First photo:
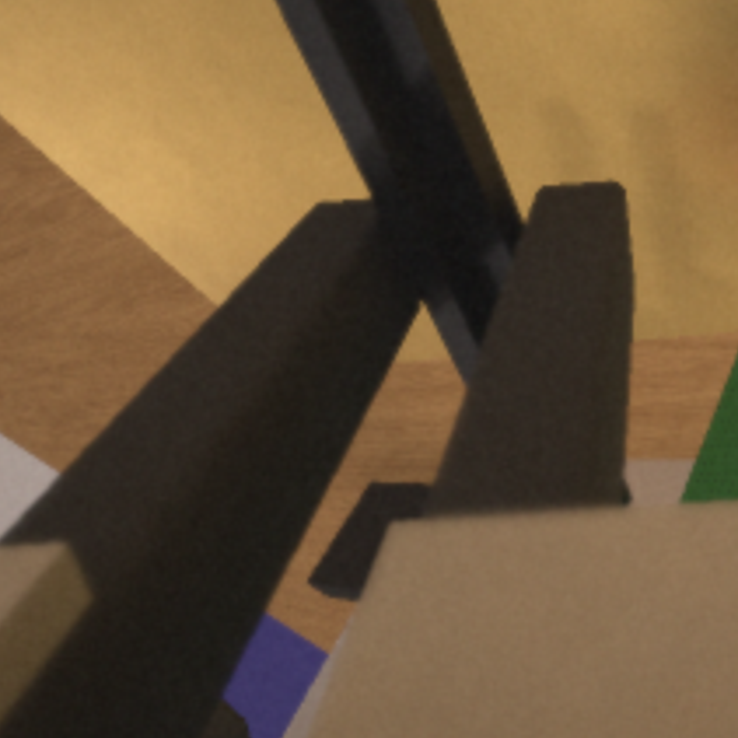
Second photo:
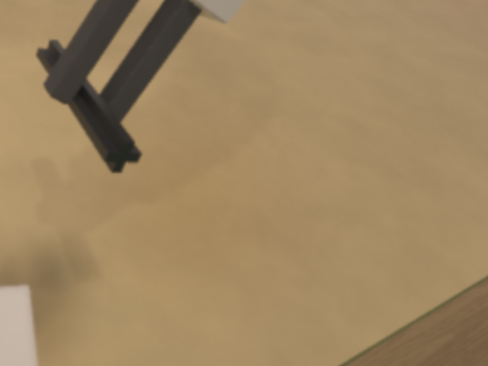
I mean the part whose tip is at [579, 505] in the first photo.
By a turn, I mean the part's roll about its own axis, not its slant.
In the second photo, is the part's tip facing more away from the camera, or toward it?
Toward
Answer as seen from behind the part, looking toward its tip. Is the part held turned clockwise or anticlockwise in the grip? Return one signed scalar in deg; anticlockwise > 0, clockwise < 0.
-21
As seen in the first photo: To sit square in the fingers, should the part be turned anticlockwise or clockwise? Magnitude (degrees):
Anticlockwise, 21°
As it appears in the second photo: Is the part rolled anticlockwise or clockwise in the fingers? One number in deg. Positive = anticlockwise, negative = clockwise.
+21
